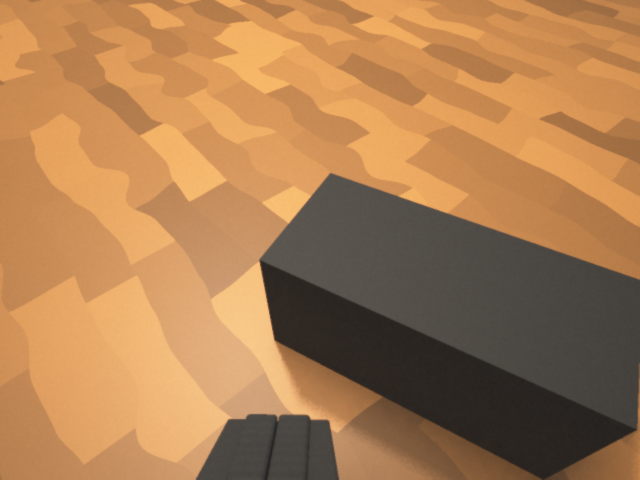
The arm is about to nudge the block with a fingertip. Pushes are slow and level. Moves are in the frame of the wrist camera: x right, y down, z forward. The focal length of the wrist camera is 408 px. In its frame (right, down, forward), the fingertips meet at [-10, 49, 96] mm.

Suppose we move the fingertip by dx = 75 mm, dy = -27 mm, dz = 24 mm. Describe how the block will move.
It slides, and turns counterclockwise by about 30° (seen from above).

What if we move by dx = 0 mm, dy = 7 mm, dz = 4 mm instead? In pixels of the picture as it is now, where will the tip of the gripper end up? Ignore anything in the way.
[280, 467]
